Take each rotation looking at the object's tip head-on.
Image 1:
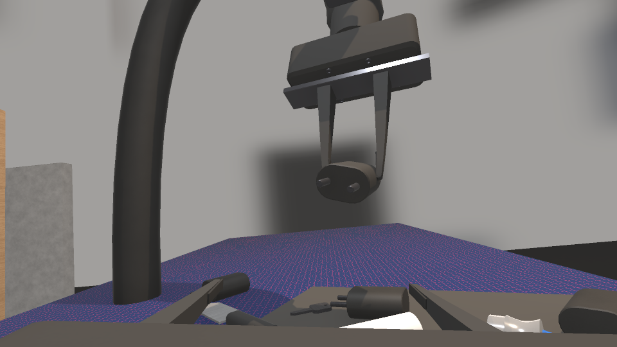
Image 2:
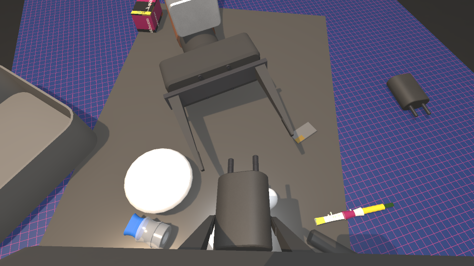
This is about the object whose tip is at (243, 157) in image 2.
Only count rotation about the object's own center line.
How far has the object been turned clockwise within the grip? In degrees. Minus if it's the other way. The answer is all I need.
+17
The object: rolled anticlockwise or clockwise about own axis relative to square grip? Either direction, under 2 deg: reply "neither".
clockwise
